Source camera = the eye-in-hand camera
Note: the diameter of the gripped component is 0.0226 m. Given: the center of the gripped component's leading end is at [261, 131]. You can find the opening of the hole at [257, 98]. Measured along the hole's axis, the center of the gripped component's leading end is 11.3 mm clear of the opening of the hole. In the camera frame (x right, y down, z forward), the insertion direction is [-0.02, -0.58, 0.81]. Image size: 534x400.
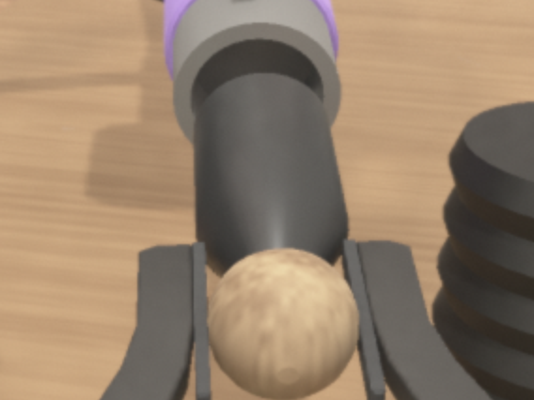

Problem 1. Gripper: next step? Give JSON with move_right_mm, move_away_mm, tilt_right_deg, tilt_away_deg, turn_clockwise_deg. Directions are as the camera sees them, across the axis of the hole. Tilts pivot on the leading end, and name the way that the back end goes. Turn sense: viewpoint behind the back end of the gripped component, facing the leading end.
{"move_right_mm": 0.0, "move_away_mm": 0.2, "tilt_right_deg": 0, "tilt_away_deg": 0, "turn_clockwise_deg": 0}
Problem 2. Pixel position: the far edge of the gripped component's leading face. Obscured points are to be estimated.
[267, 185]
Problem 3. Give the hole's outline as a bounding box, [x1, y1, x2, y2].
[190, 39, 323, 154]
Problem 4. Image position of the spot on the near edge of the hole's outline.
[250, 39]
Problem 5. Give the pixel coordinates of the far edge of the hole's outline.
[263, 154]
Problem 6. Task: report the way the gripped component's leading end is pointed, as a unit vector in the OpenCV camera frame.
[-0.01, -0.58, 0.82]
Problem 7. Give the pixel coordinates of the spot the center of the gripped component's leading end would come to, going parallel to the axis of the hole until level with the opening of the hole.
[257, 97]
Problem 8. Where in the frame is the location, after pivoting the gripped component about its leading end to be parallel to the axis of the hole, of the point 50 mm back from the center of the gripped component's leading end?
[283, 329]
